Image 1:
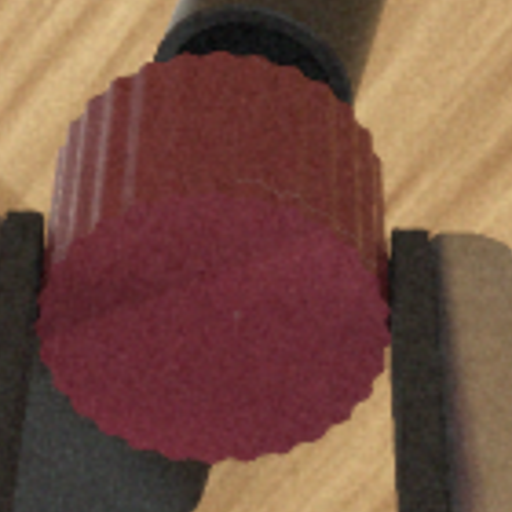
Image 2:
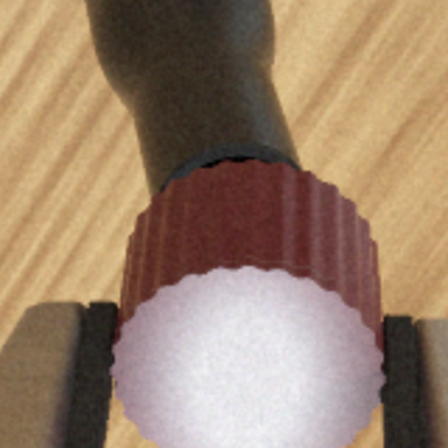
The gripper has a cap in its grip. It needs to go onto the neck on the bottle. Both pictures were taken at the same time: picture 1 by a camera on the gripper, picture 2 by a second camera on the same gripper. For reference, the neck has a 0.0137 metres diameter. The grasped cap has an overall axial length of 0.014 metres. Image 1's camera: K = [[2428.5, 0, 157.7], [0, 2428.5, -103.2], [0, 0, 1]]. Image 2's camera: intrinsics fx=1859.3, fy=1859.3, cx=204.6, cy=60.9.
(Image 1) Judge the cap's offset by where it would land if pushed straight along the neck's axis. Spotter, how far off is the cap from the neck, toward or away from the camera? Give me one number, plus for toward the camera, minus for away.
-1.0 mm

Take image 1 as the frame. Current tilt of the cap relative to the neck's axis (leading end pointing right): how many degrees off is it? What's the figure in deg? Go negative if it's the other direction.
-11

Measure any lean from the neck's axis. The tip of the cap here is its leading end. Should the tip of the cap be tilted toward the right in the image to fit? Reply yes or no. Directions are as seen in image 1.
yes
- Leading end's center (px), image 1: (218, 186)
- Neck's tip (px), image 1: (250, 93)
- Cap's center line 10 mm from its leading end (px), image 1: (214, 290)
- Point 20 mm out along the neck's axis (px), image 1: (179, 284)
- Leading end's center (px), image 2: (252, 264)
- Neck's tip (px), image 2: (233, 209)
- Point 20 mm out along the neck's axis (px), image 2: (275, 360)
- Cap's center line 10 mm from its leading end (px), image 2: (248, 343)
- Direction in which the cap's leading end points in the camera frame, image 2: [0.05, -0.52, 0.85]
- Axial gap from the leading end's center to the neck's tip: 9.0 mm
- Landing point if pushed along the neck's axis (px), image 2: (234, 200)
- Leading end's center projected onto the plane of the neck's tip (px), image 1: (248, 105)

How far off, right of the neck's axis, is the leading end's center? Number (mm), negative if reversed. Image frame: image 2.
0.3
